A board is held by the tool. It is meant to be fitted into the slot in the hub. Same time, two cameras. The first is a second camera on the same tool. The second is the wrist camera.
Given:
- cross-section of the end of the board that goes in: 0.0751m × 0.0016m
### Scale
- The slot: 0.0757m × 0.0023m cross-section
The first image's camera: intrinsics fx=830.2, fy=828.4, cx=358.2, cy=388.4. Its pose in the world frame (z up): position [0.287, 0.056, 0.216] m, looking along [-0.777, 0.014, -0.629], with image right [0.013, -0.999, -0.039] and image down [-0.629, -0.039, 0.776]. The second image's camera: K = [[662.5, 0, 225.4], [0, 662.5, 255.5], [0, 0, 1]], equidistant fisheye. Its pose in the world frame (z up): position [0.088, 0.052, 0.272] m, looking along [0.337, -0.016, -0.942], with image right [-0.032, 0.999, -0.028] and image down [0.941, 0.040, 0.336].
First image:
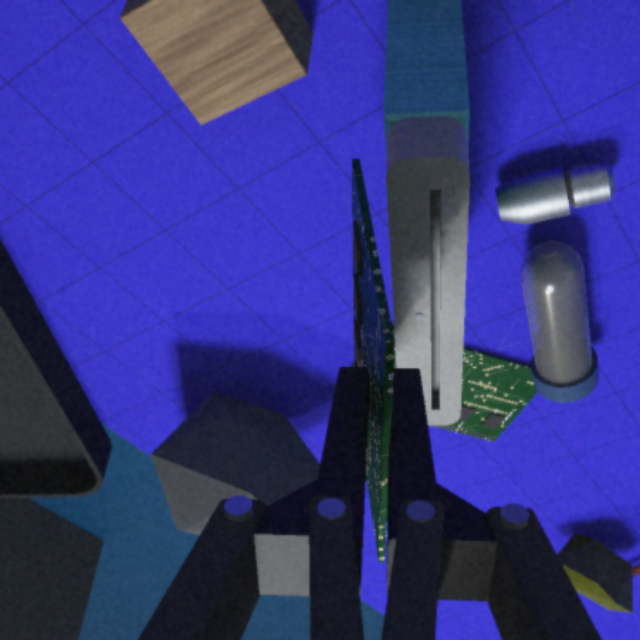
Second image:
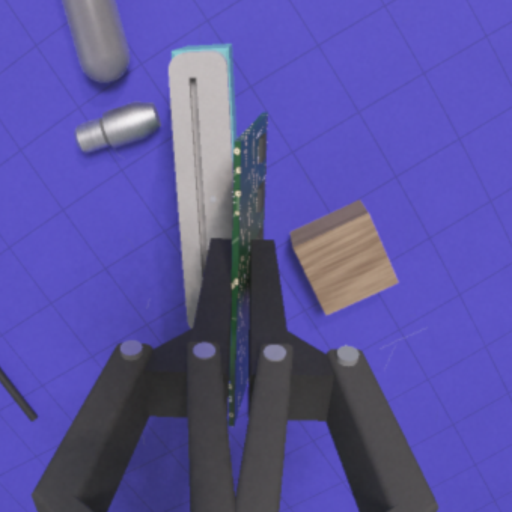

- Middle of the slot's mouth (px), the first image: (435, 315)
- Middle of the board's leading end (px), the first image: (356, 294)
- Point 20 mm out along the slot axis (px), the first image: (437, 378)
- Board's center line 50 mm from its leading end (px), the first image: (385, 470)
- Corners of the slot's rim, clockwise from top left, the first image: (430, 193), (440, 193), (439, 407), (431, 407)
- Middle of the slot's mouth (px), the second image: (200, 199)
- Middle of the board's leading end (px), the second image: (261, 233)
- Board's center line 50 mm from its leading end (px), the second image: (234, 296)
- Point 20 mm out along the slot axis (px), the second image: (195, 217)
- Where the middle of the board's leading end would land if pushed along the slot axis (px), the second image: (261, 230)
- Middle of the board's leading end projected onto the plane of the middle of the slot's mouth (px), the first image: (356, 285)
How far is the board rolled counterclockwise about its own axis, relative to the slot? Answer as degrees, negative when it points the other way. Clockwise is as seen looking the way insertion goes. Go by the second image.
-4.0
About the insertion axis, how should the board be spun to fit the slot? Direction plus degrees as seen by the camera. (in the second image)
CCW 4.0°
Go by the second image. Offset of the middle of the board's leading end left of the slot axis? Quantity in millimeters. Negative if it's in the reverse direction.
-20
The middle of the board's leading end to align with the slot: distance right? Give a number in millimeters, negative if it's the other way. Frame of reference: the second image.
-20
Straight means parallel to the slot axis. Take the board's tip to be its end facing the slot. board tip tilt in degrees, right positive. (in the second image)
8.8
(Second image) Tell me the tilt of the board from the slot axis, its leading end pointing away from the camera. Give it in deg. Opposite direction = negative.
-1.1
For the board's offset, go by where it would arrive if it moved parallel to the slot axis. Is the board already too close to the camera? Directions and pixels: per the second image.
No
